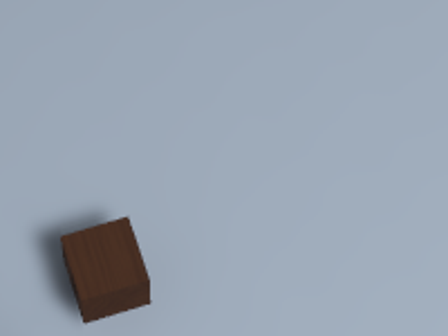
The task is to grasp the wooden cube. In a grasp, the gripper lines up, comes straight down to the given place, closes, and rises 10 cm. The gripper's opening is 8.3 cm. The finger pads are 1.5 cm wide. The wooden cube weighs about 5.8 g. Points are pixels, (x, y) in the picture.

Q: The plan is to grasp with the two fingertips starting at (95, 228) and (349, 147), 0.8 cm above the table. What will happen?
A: A finger hits the wooden cube on the way in.
